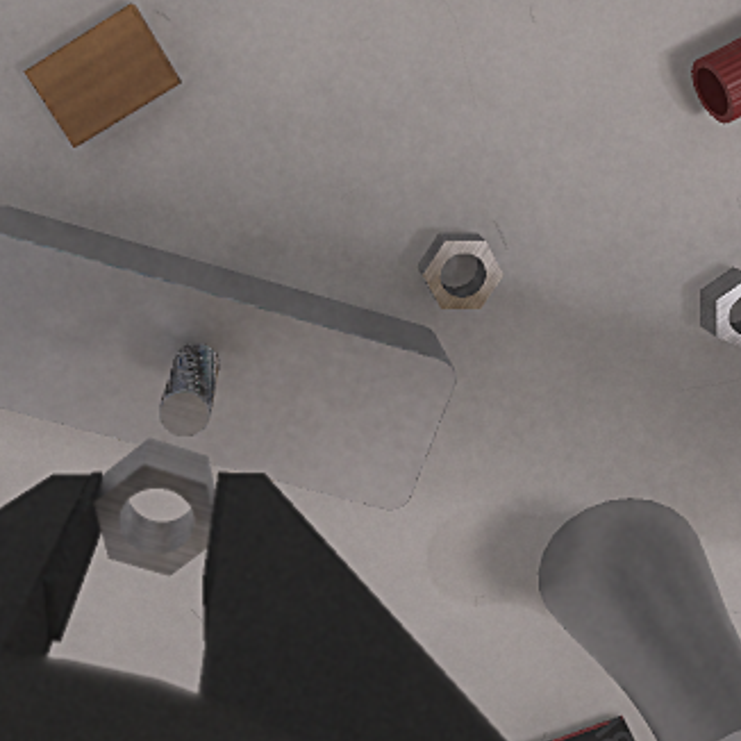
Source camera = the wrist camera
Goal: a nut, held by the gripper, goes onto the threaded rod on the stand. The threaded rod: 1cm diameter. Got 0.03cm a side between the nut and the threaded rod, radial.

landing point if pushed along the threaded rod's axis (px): [183, 407]
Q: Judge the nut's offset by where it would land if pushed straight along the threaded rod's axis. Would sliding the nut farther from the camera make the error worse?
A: No
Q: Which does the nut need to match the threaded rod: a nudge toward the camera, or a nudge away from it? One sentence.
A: It needs a nudge away from the camera.
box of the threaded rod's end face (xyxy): [158, 391, 209, 437]
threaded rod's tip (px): [184, 414]
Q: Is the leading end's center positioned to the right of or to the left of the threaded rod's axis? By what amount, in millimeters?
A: 0.5 mm left
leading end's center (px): [162, 491]
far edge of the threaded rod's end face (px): [178, 436]
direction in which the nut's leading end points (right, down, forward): [-0.06, -0.29, 0.95]
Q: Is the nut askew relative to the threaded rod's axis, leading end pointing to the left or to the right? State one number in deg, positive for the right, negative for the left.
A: -2
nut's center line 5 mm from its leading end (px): [159, 508]
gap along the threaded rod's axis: 30.3 mm
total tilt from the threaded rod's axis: 3°
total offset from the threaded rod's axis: 1.5 mm
